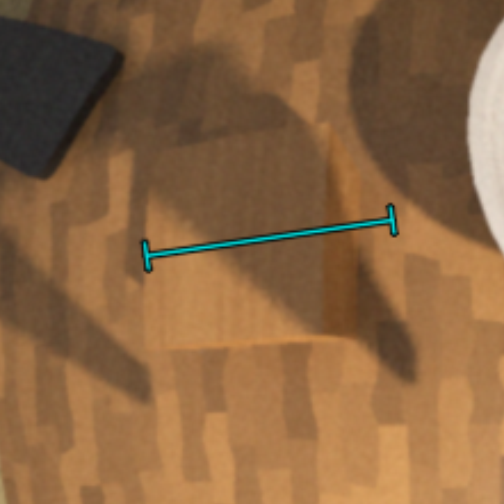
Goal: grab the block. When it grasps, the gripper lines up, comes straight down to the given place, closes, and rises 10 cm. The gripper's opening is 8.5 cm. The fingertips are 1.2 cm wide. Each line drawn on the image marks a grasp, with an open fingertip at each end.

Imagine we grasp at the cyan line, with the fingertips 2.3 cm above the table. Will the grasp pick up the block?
Yes.
